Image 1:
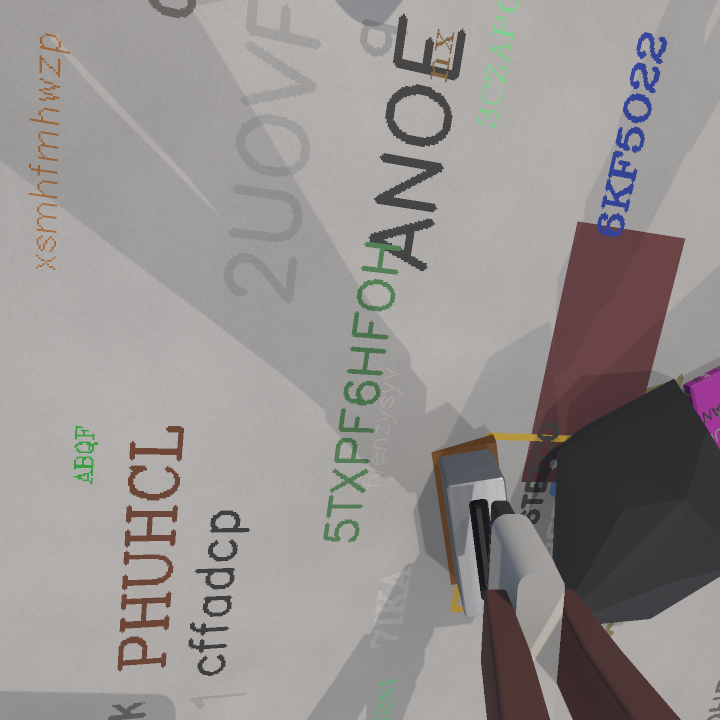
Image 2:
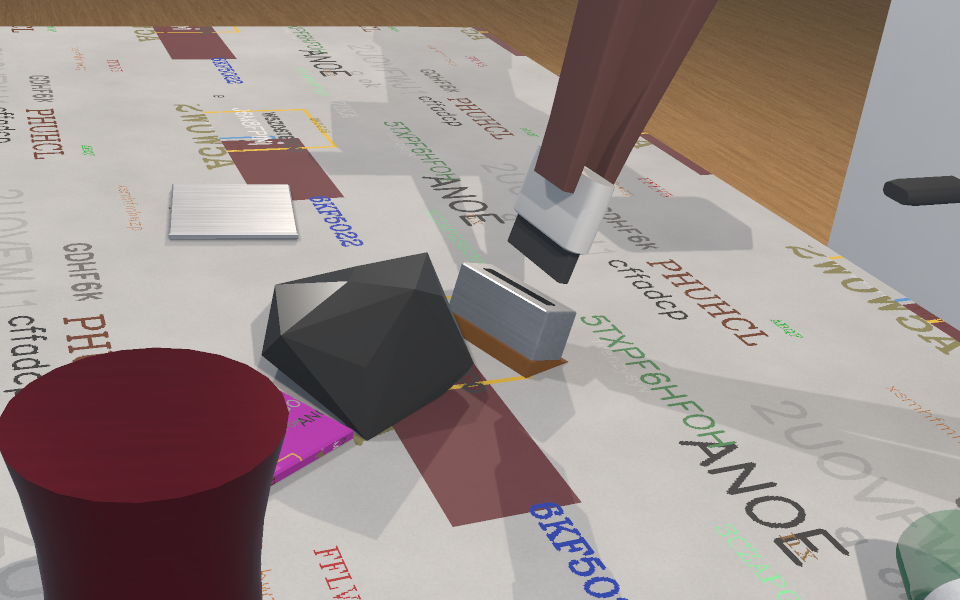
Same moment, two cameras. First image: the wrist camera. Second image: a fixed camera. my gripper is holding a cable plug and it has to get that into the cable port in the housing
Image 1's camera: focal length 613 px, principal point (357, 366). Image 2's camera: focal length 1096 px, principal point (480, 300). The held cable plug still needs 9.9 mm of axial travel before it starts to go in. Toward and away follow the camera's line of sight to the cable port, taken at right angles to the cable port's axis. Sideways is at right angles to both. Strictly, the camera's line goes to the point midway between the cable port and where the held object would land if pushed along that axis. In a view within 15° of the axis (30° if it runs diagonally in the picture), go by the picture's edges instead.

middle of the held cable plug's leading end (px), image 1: (497, 558)
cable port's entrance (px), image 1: (484, 551)
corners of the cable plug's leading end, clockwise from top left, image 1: (491, 500), (509, 500), (502, 614), (484, 614)
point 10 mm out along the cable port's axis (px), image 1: (493, 577)
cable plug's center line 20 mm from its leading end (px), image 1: (519, 613)
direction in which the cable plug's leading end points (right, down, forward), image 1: [0.00, -0.23, 0.97]
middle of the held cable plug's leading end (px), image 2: (536, 262)
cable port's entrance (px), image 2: (518, 286)
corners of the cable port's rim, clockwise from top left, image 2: (481, 268), (491, 268), (557, 305), (547, 305)
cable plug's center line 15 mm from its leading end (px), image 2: (554, 216)
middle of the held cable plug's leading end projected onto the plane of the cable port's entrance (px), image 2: (526, 292)
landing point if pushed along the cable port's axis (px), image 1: (488, 533)

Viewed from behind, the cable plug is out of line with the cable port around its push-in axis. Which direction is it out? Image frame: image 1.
Clockwise

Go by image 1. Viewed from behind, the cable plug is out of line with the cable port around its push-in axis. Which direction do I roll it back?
Counterclockwise

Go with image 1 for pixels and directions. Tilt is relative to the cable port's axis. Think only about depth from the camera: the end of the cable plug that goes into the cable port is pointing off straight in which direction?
Away from the camera

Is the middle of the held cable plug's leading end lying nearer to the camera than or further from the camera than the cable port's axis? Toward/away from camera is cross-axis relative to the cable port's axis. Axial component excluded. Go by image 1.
nearer

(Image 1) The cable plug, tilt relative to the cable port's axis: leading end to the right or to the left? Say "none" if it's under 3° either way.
none
